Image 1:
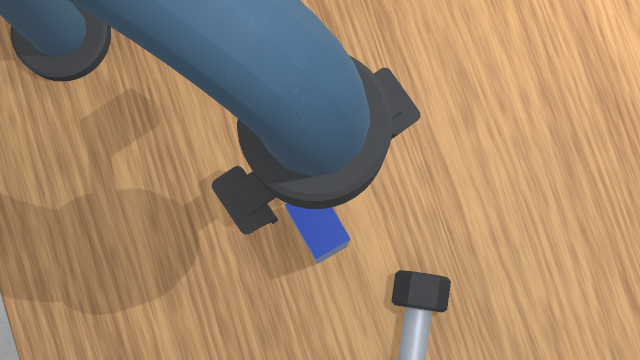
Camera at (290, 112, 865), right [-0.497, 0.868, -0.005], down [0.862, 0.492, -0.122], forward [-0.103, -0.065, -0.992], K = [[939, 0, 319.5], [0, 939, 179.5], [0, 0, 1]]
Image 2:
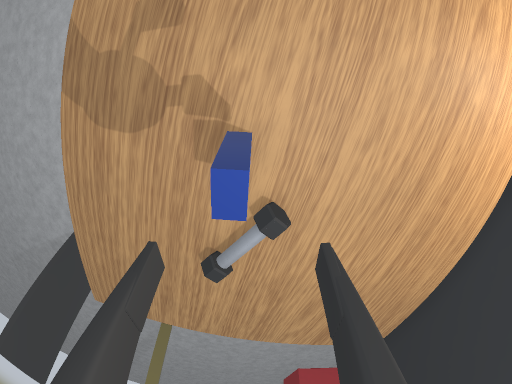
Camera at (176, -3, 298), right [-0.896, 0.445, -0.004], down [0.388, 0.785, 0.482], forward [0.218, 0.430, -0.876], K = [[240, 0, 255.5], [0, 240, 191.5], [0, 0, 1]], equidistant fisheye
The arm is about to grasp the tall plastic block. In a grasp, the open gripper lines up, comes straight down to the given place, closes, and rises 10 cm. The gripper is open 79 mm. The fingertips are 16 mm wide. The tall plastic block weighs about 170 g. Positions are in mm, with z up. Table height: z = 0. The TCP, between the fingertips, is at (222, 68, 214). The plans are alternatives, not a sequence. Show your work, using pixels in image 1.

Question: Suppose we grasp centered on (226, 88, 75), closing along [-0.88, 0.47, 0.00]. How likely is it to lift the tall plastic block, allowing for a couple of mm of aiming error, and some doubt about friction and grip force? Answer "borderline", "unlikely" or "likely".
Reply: Open fingertips: (298, 239) and (377, 189)
Their height above the table: 75 mm
Way in: clear.
The fingers overlap it by 46 mm from their tips.
Width at the pads: 39 mm
Once gripped, the pads press on it head-on.
Weight: about 170 g
Center of mass: (318, 227), 1 mm horizontally from the middle of where it's gripped
The pads can hold that.
Answer: likely

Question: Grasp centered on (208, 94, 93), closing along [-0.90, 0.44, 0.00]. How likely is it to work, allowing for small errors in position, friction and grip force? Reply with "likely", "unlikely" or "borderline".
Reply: Open fingertips: (315, 224) and (394, 170)
Their height above the table: 93 mm
Way in: a finger hits the tall plastic block at (307, 213).
Answer: unlikely

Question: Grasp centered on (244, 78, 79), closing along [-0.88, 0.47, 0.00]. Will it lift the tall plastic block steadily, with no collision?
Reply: Open fingertips: (276, 252) and (356, 201)
Their height above the table: 79 mm
Way in: clear.
The fingers overlap it by 42 mm from their tips.
Width at the pads: 32 mm
Once gripped, the pads press on it head-on.
Weight: about 170 g
Center of mass: (318, 227), 1 mm horizontally from the middle of where it's gripped
The pads can hold that.
Answer: Yes.

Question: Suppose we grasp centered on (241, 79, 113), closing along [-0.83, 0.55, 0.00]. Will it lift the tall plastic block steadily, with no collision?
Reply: Open fingertips: (275, 243) and (363, 199)
Their height above the table: 113 mm
Way in: clear.
The fingers overlap it by 8 mm from their tips.
Width at the pads: 32 mm
Once gripped, the pads press on it head-on.
Weight: about 170 g
Center of mass: (318, 227), 1 mm horizontally from the middle of where it's gripped
The pads can hold that.
Answer: Yes.

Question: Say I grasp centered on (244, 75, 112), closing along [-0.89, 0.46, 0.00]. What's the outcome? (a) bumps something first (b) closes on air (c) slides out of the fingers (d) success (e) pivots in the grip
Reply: Open fingertips: (271, 248) and (354, 195)
Their height above the table: 112 mm
Way in: clear.
The fingers overlap it by 9 mm from their tips.
Width at the pads: 32 mm
Once gripped, the pads press on it head-on.
Weight: about 170 g
Center of mass: (318, 227), 2 mm horizontally from the middle of where it's gripped
The pads can hold that.
Answer: d

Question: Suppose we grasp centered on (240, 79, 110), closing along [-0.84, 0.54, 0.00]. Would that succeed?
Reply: Open fingertips: (275, 242) and (363, 197)
Their height above the table: 110 mm
Way in: clear.
The fingers overlap it by 11 mm from their tips.
Width at the pads: 32 mm
Once gripped, the pads press on it head-on.
Weight: about 170 g
Center of mass: (318, 227), 1 mm horizontally from the middle of where it's gripped
The pads can hold that.
Answer: Yes
